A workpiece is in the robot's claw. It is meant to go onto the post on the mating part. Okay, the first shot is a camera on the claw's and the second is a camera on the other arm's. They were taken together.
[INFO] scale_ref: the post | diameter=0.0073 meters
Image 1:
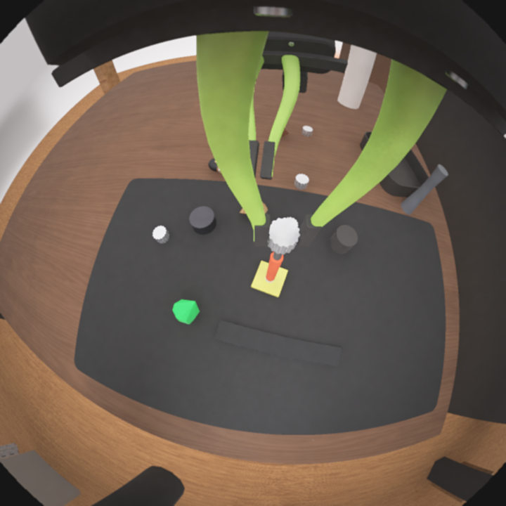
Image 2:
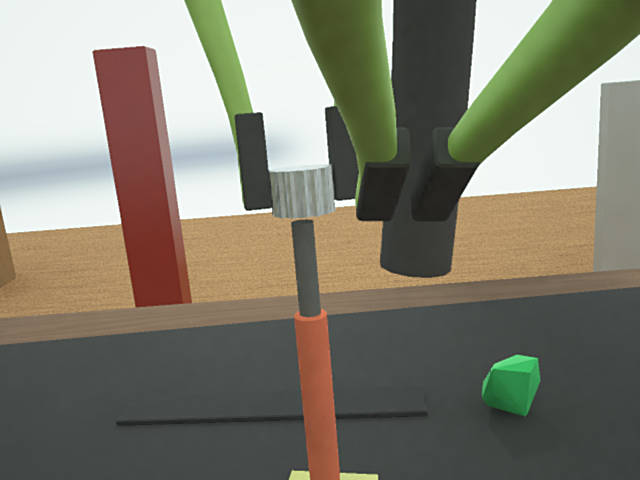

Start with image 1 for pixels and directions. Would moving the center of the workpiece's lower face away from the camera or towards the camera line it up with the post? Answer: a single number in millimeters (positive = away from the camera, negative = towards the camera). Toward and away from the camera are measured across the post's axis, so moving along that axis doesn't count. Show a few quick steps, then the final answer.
Image 1: bottom at (281, 240), post at (282, 241)
Image 2: bottom at (304, 212), post at (302, 221)
Let g be the gap along the axis, d the offset away from image 1's camera, and s the offset to the right in image 1
s ≈ -0.7 mm
In image 1 it looks 0.2 mm out along the axis: 0.44 g + 0.9 d = 0.2
In image 2 it looks 2.9 mm out along the axis: 0.98 g - 0.21 d + 0.04 s = 2.9
Solving: g = 2.7 mm, d = -1.1 mm
Answer: +1.1

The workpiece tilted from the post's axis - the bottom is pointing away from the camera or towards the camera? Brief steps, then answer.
Bottom at (281, 240)
10 mm back along its center line: (283, 234)
If it were straight, that would be at (283, 234)
The difference has a component of 0.6 px towards the camera
At about 1.35 px/mm, that's 0.6 / 1.35 = 0.4 mm
Its upper end leans asin(0.4 / 10) = 2° that way, so its bottom points away from the camera
Answer: Away

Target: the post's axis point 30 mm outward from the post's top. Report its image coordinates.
(288, 219)

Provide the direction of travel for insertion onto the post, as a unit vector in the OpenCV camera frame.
[0.00, 0.36, 0.93]

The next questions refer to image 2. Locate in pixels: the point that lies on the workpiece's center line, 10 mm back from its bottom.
(301, 181)

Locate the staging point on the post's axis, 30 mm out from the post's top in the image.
(293, 127)

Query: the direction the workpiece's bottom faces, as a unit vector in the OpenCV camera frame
[0.08, 0.97, 0.21]

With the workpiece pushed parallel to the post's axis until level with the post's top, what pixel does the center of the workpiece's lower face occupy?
(304, 220)

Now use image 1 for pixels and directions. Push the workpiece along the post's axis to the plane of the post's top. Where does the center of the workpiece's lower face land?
(280, 242)
